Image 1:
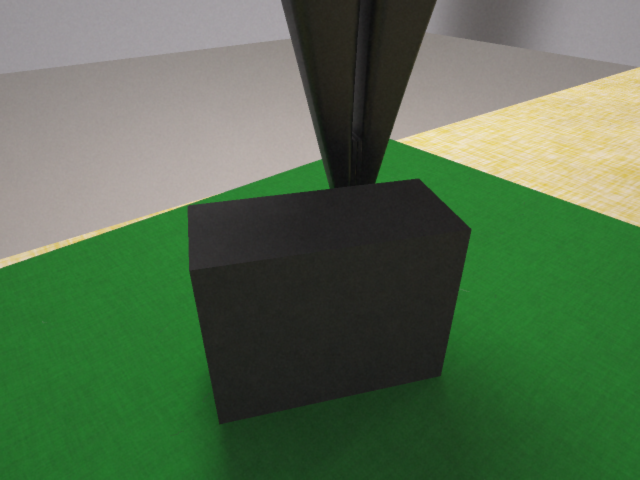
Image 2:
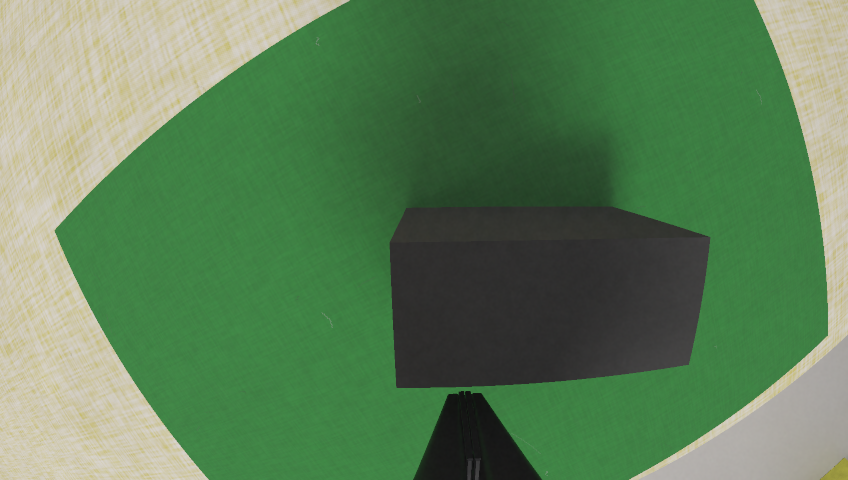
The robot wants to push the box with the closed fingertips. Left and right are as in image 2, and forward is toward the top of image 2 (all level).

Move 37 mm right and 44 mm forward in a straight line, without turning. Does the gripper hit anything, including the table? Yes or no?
Yes
